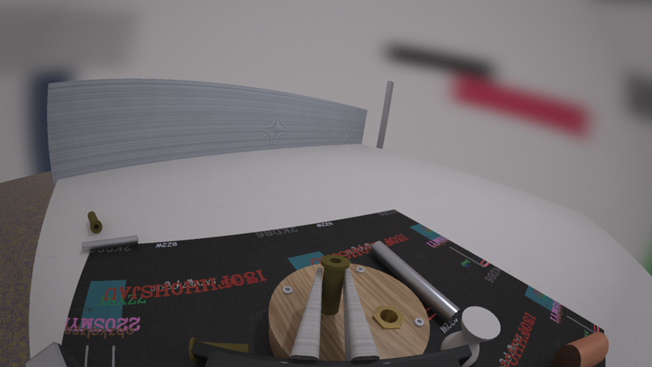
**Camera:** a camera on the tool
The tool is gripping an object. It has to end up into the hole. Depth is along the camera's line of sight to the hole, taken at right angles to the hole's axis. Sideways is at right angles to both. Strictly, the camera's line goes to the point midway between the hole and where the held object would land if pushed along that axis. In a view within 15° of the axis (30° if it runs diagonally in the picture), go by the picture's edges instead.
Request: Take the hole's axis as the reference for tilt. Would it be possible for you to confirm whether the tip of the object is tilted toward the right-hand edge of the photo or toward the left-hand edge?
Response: It is tilted toward the right-hand edge.

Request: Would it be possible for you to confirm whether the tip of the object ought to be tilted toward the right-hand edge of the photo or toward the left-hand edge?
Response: It ought to be tilted toward the left-hand edge.

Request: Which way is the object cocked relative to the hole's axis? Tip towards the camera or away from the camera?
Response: towards

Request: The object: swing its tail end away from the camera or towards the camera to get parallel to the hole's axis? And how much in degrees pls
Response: 10° towards
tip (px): (329, 309)
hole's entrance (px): (389, 315)
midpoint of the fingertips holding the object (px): (332, 275)
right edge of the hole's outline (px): (397, 318)
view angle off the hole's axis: 45°
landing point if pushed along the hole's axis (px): (328, 312)
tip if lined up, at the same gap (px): (390, 313)
